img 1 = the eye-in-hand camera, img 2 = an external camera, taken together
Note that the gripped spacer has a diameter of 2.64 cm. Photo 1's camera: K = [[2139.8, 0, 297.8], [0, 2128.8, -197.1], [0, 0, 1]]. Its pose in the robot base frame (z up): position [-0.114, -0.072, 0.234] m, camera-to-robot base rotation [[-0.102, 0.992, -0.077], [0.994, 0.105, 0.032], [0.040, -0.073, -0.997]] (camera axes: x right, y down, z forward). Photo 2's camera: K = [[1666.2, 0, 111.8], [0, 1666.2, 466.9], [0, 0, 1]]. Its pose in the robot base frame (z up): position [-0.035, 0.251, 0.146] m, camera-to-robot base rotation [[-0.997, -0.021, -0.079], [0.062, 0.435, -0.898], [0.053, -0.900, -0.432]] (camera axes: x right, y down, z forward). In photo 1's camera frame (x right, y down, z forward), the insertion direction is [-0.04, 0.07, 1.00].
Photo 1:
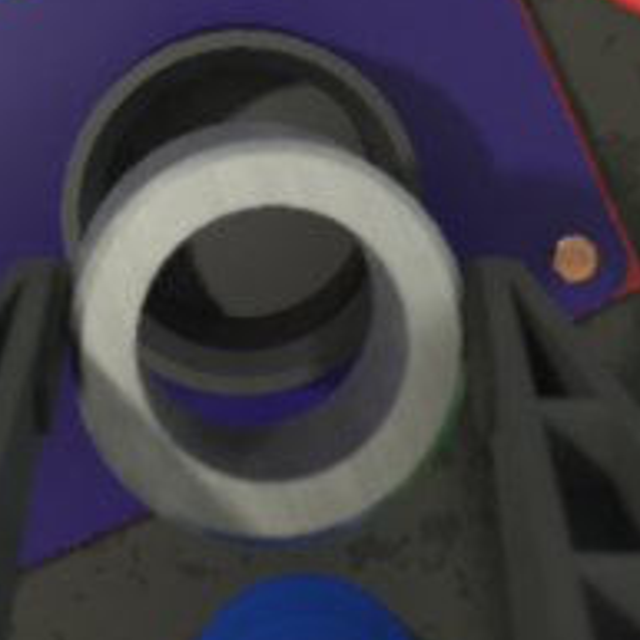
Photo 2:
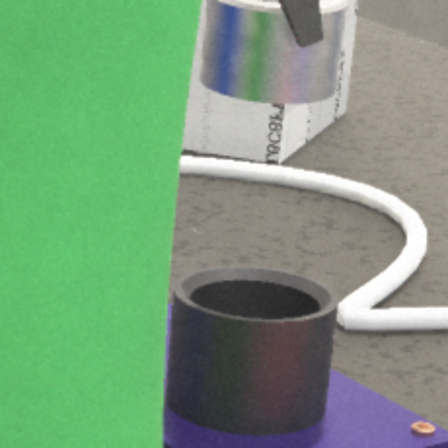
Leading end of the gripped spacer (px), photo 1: [252, 301]
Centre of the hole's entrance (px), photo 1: [243, 211]
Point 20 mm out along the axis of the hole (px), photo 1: [246, 239]
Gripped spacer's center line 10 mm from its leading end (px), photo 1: [263, 324]
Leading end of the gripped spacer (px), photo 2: [267, 83]
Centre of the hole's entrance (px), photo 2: [255, 292]
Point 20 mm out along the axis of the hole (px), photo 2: [264, 197]
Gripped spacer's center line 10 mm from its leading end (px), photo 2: [273, 31]
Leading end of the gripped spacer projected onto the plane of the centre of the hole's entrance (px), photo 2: [248, 292]
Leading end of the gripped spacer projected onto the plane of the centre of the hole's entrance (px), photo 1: [243, 228]
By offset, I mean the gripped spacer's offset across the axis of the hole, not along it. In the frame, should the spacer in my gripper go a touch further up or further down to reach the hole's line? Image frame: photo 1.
up
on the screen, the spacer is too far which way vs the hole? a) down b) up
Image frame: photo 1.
a
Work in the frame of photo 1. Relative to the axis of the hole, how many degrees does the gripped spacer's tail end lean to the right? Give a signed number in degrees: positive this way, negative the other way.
3
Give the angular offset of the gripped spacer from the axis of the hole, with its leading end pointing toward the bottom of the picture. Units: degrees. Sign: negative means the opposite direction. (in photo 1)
0
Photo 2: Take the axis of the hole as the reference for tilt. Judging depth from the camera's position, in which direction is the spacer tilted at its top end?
Toward the camera's position
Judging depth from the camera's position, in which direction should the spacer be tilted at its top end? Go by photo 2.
Away from the camera's position
